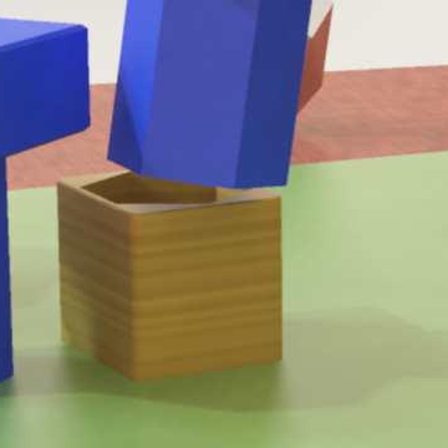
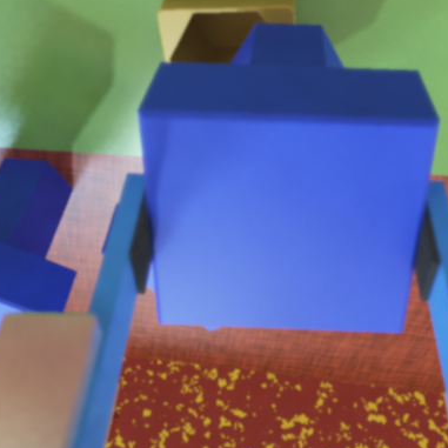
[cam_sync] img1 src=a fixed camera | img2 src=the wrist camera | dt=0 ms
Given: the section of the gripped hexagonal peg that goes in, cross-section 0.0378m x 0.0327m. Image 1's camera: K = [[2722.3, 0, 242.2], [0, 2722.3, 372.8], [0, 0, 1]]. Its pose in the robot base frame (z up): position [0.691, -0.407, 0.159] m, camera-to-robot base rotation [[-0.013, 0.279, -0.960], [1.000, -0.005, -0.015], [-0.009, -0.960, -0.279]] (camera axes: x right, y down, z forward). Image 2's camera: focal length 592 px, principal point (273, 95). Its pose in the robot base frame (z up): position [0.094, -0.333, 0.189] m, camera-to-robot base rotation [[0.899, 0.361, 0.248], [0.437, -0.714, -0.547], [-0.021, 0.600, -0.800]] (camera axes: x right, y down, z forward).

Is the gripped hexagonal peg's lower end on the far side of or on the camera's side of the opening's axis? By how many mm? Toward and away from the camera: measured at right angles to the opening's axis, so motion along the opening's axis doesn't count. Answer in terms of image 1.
16.7 mm to the camera's side
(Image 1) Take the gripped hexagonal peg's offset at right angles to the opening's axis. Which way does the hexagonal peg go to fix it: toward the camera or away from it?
Away from the camera, 16.7 mm.
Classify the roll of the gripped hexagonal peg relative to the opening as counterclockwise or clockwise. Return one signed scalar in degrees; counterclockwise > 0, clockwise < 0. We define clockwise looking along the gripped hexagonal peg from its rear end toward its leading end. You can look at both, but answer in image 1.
-3
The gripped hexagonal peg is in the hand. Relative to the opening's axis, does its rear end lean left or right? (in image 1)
right
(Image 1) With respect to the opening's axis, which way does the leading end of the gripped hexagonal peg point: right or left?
left
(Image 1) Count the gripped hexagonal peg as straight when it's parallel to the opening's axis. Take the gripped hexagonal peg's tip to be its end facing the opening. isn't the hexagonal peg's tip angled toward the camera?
yes
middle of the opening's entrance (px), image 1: (167, 187)
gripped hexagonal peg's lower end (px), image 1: (196, 172)
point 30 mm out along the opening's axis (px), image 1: (165, 47)
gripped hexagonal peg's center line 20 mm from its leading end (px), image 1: (209, 76)
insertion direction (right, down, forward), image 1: [0.01, 0.96, 0.28]
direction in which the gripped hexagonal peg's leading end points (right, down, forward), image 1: [-0.13, 0.97, 0.20]
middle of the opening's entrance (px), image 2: (229, 58)
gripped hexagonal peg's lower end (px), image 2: (286, 74)
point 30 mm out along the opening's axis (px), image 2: (220, 120)
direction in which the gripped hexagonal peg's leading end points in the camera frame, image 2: [0.03, -0.46, 0.89]
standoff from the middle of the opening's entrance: 6.6 mm
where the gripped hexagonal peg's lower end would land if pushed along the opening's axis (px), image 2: (287, 62)
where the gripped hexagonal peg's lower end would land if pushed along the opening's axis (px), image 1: (196, 204)
